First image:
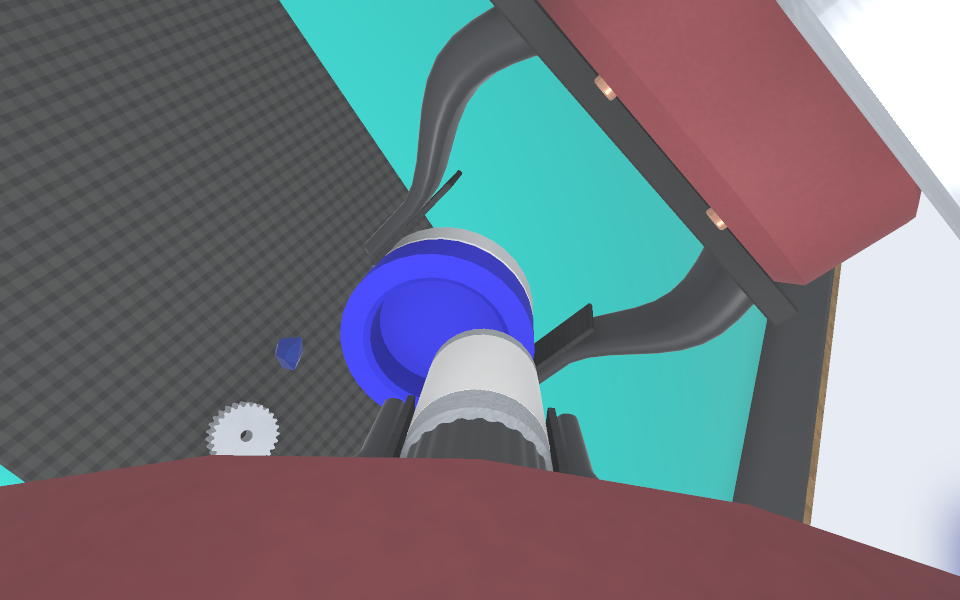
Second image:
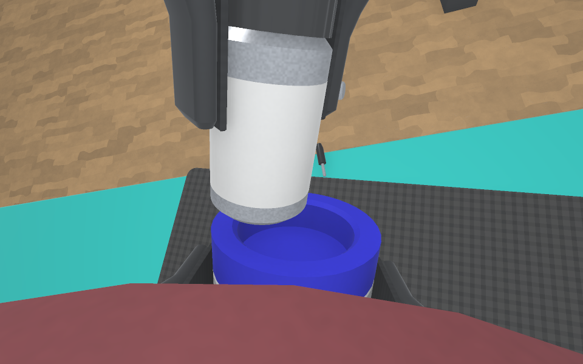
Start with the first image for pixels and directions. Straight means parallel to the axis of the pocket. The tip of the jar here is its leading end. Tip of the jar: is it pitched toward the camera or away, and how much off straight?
Away, 9°

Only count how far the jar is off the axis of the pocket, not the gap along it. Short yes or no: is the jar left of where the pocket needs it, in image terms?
No

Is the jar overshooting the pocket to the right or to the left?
right

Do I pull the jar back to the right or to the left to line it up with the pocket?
left
